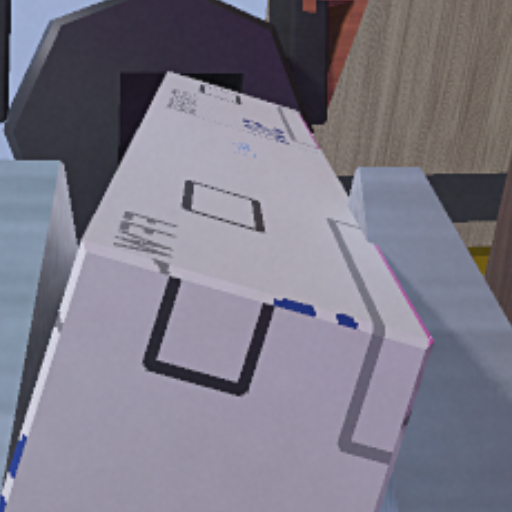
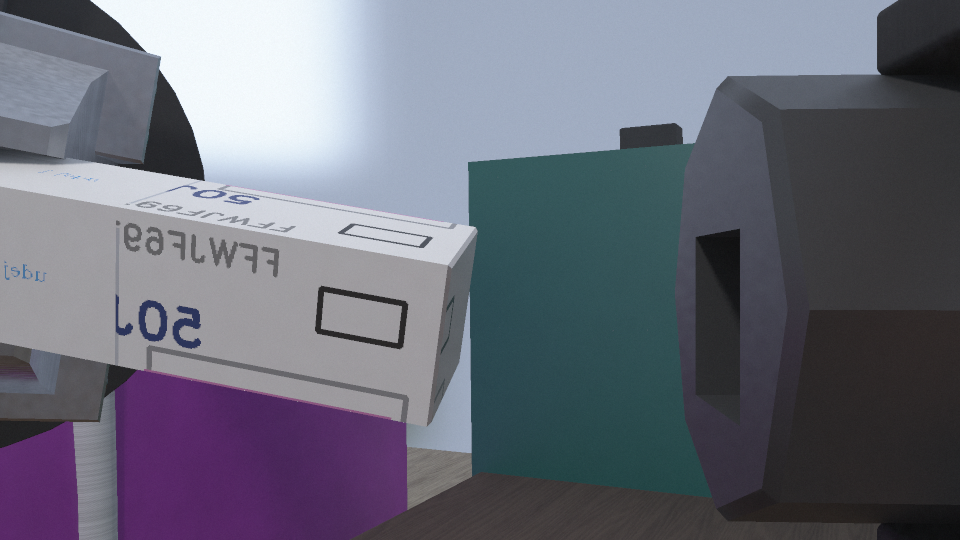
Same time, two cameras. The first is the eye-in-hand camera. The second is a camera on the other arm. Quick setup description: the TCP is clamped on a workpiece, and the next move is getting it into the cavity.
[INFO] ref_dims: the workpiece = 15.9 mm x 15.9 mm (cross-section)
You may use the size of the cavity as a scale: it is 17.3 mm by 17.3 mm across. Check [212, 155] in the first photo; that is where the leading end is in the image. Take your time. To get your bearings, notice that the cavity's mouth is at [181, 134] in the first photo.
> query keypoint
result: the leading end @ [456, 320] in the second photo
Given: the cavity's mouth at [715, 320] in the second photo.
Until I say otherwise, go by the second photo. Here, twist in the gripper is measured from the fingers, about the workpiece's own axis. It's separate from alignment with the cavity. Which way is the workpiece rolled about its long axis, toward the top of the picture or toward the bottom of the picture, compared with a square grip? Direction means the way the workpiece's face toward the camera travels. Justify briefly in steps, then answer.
Across its leading end, its midline runs from [446, 392] to [466, 244]
Square in the fingers, that would run from [442, 398] to [469, 242]
So it's rolled about 16° toward the bottom of the picture
Final answer: Down
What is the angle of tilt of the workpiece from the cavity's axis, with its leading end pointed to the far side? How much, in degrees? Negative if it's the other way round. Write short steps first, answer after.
If it were straight, the workpiece would be seen about 95° from end-on
It's seen about 97° from end-on
Its rear end leans 97 - 95 = 2° to the far side, so its leading end points to the near side
Final answer: -2
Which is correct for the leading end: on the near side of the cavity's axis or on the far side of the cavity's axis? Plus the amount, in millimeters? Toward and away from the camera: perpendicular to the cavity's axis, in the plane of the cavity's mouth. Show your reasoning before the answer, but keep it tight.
Leading end at [456, 320], cavity at [715, 320]
Gap along the axis ≈ 25.7 mm
Pushed straight in, it lands at [715, 321]
Its miss has a component of 0.2 px to the far side
Scale that way ≈ 2.51 px/mm
Offset = 0.2 / 2.51 = 0.1 mm
Final answer: 0.1 mm to the far side
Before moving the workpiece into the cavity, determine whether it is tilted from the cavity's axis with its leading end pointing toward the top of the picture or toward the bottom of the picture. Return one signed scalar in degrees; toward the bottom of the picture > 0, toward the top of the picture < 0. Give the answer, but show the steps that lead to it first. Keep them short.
Leading end at [456, 320]
30 mm back along its center line: [175, 269]
If it were straight, that would be at [163, 319]
The difference has a component of 50.9 px toward the top of the picture
At about 9.69 px/mm, that's 50.9 / 9.69 = 5.3 mm
Its rear end leans asin(5.3 / 30) = 10° that way, so its leading end points toward the bottom of the picture
Final answer: +10
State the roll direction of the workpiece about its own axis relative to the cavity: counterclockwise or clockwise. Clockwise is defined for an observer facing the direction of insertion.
Clockwise
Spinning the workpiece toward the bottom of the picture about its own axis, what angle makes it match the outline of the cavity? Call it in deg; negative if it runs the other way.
-16
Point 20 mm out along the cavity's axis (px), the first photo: [204, 149]
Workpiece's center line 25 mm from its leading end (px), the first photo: [211, 199]
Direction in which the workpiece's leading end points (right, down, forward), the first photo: [-0.09, -0.04, 1.00]
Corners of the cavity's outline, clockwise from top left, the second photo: [695, 236], [739, 228], [739, 425], [695, 394]
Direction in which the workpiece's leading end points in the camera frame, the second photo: [0.98, 0.17, -0.10]
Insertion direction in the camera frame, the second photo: [1.00, 0.00, -0.05]
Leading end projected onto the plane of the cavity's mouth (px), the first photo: [181, 135]
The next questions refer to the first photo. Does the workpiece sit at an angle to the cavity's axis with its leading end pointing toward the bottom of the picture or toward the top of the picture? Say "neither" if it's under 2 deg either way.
Up
